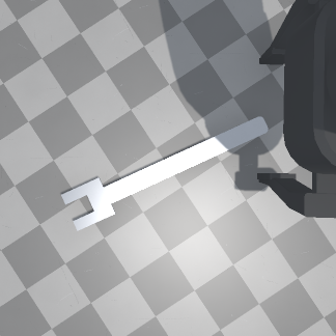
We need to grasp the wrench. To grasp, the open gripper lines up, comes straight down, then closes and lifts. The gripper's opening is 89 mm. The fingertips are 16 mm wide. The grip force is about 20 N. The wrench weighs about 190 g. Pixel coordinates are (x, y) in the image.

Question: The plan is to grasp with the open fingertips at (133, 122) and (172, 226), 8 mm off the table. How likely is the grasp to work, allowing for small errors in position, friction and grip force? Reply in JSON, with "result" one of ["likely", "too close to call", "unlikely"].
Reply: {"result": "too close to call"}
